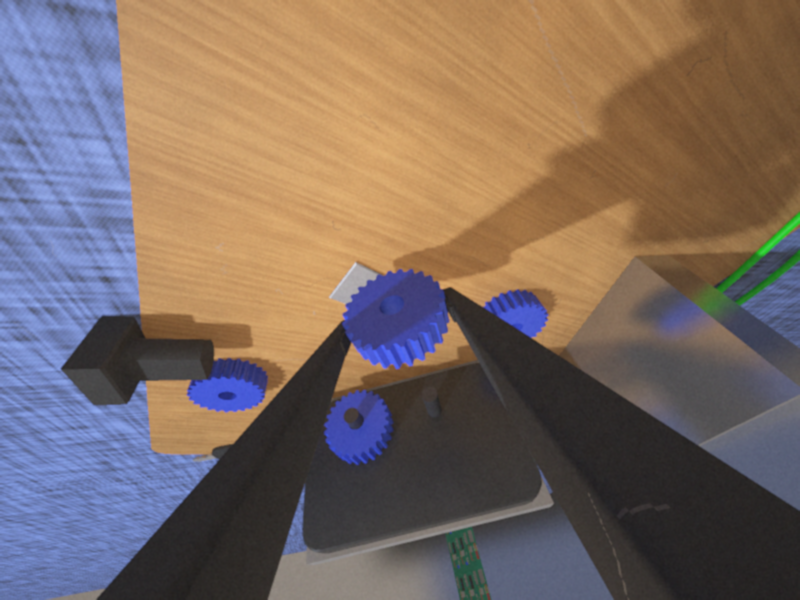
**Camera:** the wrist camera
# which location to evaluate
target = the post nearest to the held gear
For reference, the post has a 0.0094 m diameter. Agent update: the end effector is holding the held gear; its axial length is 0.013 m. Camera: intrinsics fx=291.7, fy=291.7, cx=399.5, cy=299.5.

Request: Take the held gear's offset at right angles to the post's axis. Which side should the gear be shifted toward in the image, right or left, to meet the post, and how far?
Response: Right, 3.1 mm
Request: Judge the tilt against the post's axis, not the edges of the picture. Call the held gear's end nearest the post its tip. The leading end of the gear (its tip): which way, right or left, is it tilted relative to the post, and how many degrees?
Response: Right, 3°
